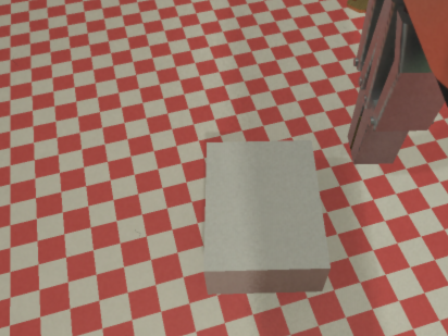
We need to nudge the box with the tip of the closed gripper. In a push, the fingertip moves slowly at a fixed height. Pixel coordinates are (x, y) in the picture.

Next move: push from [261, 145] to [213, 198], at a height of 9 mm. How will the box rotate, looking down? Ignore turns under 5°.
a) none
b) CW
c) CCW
c
